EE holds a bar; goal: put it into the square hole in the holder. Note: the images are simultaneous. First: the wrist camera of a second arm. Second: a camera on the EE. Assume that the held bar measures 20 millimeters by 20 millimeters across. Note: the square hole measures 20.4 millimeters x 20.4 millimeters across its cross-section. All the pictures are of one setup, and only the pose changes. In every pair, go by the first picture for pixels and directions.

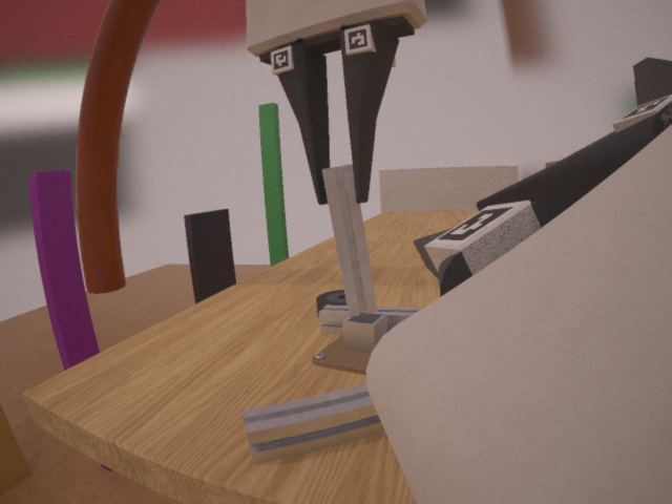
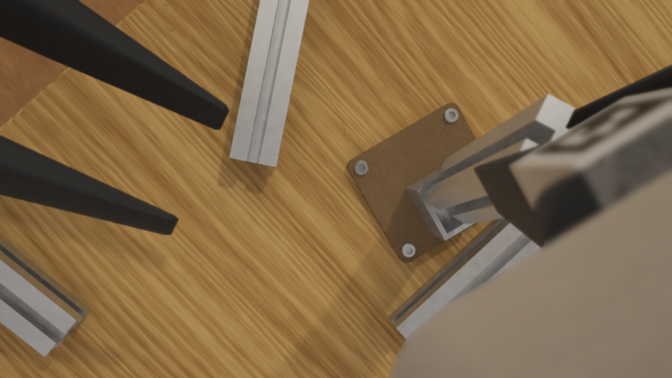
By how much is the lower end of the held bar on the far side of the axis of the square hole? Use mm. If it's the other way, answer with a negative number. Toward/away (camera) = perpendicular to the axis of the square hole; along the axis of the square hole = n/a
-5
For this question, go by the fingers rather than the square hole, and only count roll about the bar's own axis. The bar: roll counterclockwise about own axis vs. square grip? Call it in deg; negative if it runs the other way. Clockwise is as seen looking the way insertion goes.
+31.8
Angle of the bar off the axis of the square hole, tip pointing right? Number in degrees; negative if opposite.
+6.2
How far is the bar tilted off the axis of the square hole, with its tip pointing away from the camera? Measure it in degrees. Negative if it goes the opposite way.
+5.8
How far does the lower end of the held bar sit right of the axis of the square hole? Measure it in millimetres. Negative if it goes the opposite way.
-2
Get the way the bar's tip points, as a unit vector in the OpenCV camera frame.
[0.18, 0.95, 0.26]

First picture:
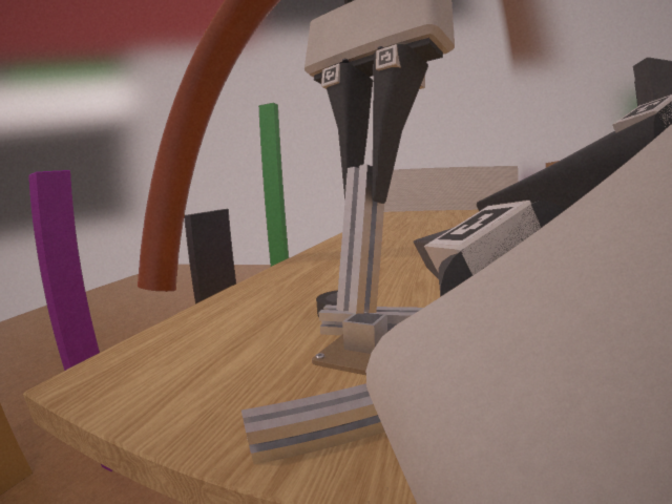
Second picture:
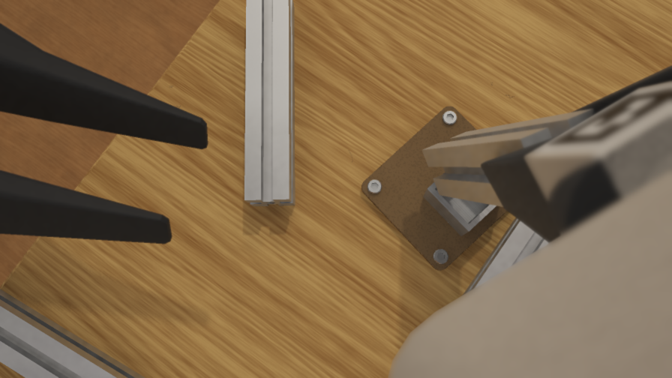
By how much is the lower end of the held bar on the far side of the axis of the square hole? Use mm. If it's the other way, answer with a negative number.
-11
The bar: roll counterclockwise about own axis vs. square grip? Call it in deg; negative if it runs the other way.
-7.9
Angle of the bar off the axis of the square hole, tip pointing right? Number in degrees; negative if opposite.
-7.6
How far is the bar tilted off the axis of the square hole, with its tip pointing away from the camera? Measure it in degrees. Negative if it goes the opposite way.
-12.6
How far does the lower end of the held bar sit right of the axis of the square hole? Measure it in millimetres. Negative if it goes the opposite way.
-6
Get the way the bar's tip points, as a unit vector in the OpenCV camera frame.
[-0.08, 1.00, -0.04]

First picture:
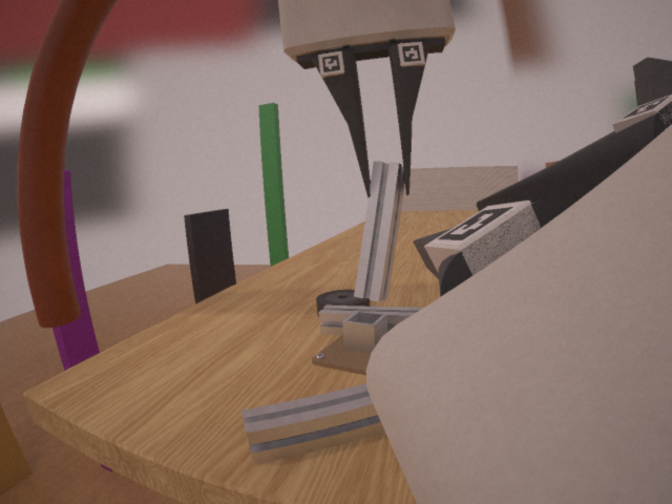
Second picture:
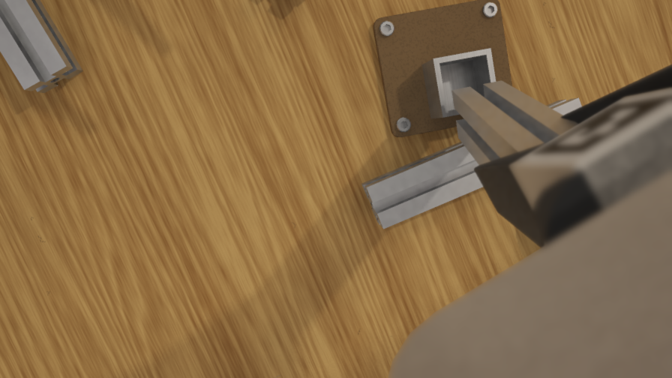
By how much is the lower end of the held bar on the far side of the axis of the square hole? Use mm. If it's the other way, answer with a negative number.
+11
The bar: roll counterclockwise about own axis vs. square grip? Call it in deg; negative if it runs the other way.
-17.0
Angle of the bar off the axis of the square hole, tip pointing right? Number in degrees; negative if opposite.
-11.4
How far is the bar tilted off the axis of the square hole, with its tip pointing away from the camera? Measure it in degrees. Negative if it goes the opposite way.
-7.4
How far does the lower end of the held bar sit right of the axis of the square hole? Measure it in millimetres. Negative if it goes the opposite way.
+5
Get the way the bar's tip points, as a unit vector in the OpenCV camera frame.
[-0.14, 0.99, 0.06]

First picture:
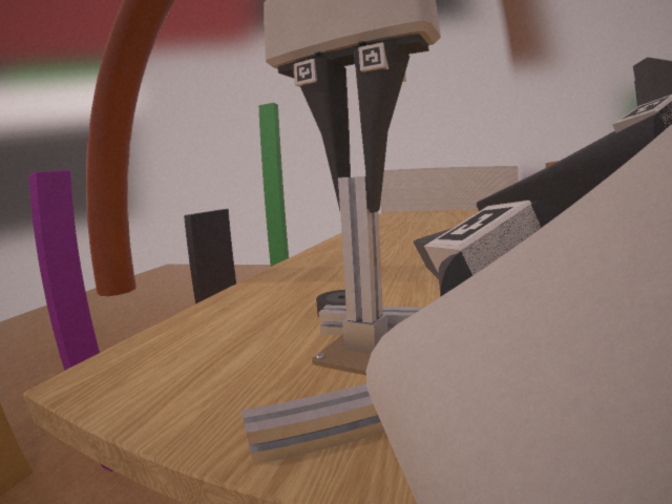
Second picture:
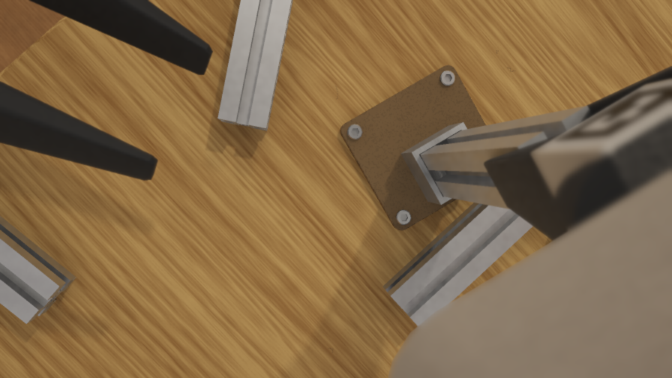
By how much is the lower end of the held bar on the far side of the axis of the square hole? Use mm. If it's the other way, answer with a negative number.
0
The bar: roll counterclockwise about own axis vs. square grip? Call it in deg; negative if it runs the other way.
0.0
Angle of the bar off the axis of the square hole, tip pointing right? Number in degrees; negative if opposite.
0.0
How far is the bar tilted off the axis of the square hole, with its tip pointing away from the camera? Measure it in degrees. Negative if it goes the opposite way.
0.0
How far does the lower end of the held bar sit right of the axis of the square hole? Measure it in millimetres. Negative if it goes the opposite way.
0
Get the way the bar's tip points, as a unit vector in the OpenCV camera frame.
[0.06, 0.98, 0.17]

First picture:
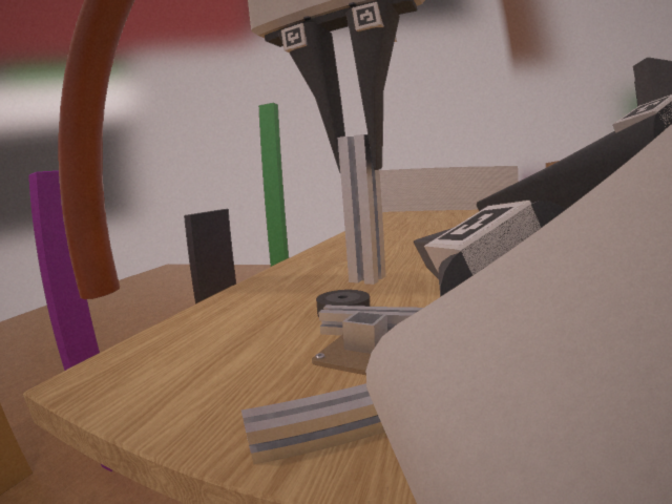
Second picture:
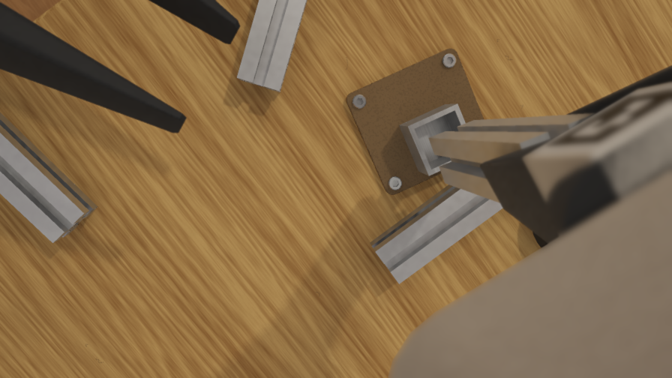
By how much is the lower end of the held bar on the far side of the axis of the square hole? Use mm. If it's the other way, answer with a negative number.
+2
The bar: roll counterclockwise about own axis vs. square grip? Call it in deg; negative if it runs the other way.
-8.6
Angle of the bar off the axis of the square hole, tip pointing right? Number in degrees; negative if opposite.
+0.7
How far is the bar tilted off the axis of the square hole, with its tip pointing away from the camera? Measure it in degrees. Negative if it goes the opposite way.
+1.7
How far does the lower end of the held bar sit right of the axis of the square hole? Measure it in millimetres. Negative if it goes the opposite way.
+3
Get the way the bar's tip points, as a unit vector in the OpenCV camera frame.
[0.08, 0.98, 0.20]

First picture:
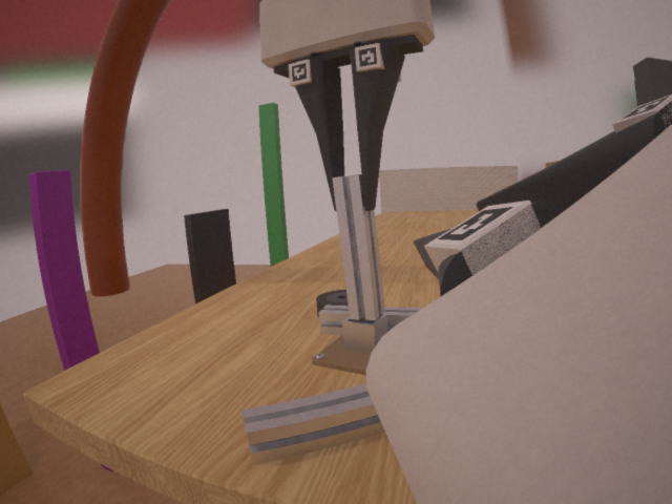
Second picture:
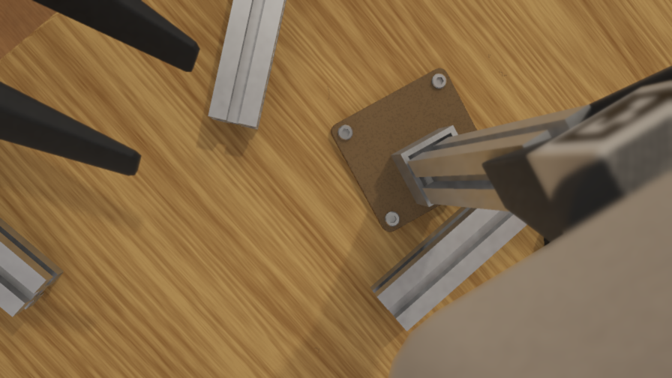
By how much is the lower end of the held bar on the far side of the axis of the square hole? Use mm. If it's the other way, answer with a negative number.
0
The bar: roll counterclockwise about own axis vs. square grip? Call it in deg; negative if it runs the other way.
0.0
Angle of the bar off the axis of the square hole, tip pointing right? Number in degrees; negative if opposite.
+3.6
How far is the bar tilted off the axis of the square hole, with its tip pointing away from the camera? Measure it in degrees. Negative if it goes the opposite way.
-1.9
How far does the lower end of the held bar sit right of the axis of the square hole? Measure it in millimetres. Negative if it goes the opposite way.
+2
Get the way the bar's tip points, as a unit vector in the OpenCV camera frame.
[0.13, 0.98, 0.14]
